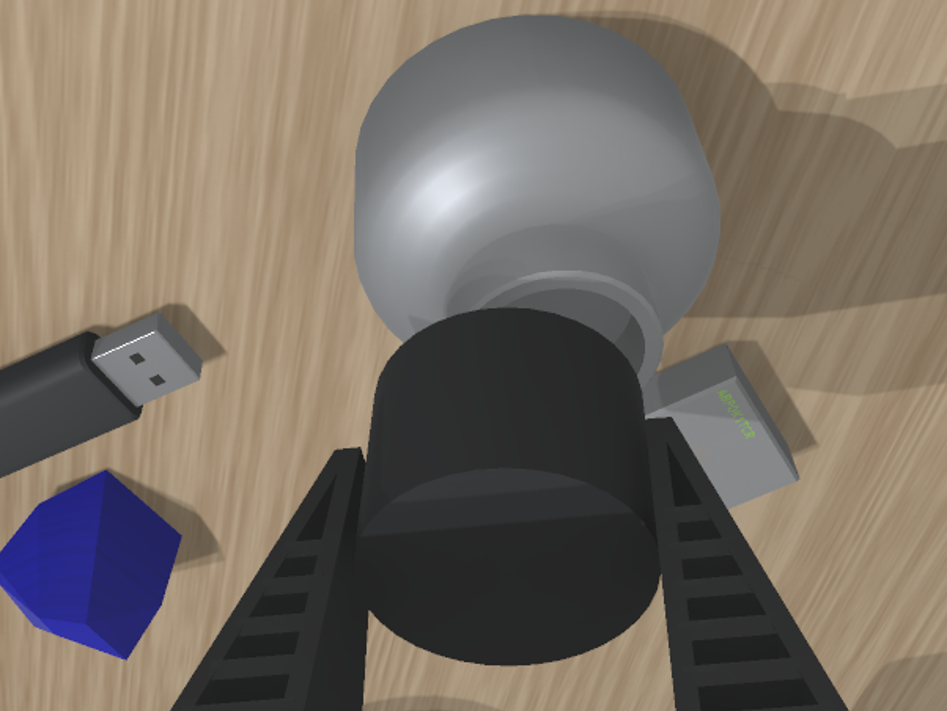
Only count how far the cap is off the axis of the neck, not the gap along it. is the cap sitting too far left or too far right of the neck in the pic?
too far left
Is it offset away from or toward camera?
Away
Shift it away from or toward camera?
Toward
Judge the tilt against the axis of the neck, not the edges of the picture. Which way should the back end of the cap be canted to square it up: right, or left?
It should be canted right.
